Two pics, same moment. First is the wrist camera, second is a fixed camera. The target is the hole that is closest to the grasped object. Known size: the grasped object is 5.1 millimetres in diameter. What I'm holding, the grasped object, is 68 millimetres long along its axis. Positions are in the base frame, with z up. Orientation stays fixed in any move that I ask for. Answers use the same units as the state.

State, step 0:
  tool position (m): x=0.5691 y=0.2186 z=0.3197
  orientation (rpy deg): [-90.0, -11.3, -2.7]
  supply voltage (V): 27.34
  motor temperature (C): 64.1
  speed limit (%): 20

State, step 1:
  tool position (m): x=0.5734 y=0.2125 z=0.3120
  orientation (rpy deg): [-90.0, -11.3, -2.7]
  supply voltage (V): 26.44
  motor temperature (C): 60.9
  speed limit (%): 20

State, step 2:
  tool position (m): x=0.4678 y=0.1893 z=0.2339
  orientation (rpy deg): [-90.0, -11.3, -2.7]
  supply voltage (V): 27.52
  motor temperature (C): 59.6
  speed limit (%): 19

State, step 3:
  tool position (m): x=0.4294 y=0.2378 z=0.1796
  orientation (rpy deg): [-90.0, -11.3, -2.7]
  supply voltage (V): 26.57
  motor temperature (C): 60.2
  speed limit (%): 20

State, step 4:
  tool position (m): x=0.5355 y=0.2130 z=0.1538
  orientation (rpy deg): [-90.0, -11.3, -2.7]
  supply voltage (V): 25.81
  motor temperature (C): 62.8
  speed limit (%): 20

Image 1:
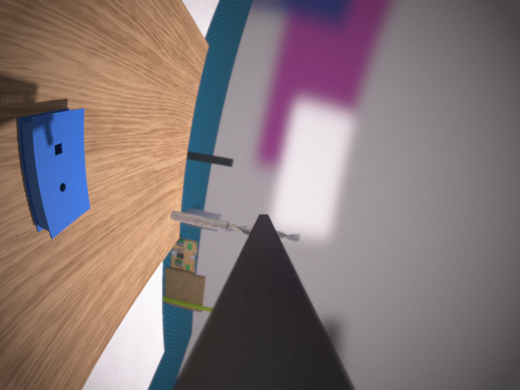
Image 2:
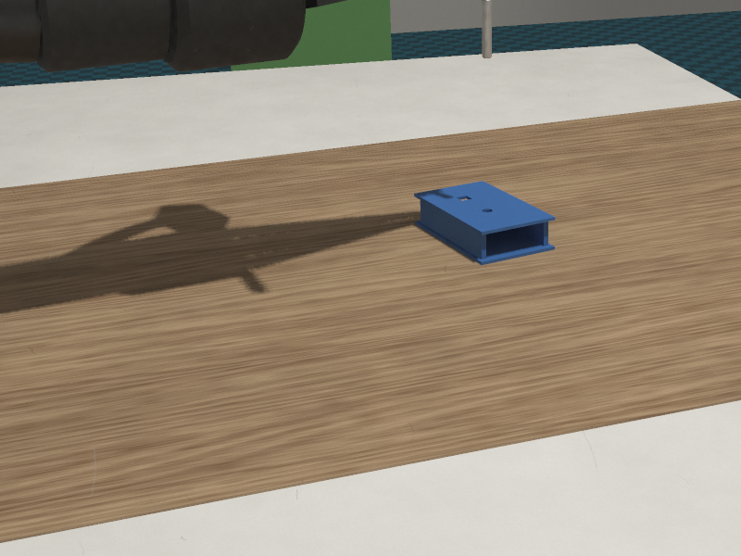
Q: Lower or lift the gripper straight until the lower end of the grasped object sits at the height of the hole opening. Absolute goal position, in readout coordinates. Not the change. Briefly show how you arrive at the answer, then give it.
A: Now at x=0.5355 y=0.2130 z=0.1538
Move by x=0.0000 y=0.0000 z=-0.0854
x: 0.5355 + 0.0000 = 0.5355
y: 0.2130 + 0.0000 = 0.2130
z: 0.1538 - 0.0854 = 0.0684
Answer: x=0.5355 y=0.2130 z=0.0684
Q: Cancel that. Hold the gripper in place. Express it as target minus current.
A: x=0.0000 y=0.0000 z=0.0000
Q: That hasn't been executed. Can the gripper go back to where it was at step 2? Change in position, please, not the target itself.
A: x=-0.0677 y=-0.0237 z=0.0801
